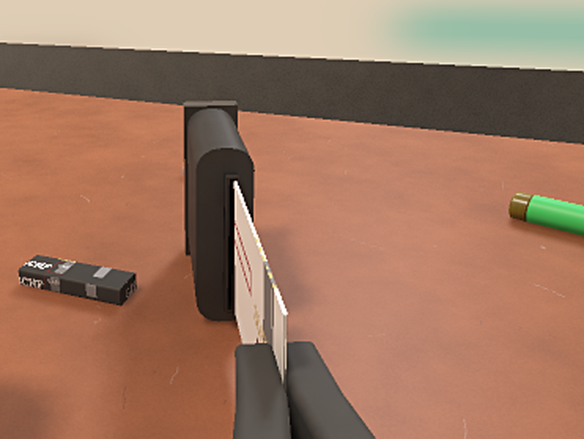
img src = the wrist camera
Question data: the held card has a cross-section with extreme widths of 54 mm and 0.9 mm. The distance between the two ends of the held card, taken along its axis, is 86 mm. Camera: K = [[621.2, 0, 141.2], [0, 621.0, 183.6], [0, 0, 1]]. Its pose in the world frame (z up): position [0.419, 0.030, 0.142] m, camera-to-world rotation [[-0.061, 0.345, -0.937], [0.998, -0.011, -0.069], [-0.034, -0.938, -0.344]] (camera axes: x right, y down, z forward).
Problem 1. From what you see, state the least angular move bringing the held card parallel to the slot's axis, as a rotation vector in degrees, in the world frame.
[0, 0, 0]
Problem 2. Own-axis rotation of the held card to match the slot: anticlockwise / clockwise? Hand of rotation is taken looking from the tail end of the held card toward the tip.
Clockwise
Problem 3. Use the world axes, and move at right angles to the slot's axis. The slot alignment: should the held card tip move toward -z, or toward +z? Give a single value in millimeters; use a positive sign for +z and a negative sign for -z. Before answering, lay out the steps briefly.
Move to the right ≈ -1.5 mm, along [-0.04, 0.97, 0.25]
Move further from the camera ≈ 2.6 mm, along [-0.01, 0.25, -0.97]
z: -1.5 × 0.25 + 2.6 × -0.97 = -2.9 mm
Answer: -2.9
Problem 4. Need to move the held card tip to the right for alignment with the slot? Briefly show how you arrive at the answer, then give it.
Tip at (235, 250), slot at (230, 247)
Gap along the axis ≈ 8.7 mm
Pushed straight in, it lands at (233, 240)
Its miss has a component of 4.1 px to the right
Scale that way ≈ 2.64 px/mm
Offset = 4.1 / 2.64 = 1.6 mm
Answer: No
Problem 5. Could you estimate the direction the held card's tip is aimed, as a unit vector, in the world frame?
[-1.00, -0.05, 0.00]
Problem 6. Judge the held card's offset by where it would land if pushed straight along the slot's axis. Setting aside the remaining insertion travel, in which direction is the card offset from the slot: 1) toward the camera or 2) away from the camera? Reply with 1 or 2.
1
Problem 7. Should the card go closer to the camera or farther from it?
Farther
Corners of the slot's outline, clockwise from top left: (229, 181), (234, 181), (231, 308), (227, 308)
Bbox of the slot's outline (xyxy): [227, 181, 234, 308]
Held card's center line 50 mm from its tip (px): (258, 327)
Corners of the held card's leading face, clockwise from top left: (234, 185), (236, 185), (237, 310), (235, 310)
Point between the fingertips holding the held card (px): (274, 380)
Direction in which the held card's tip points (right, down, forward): [0.01, -0.35, 0.94]
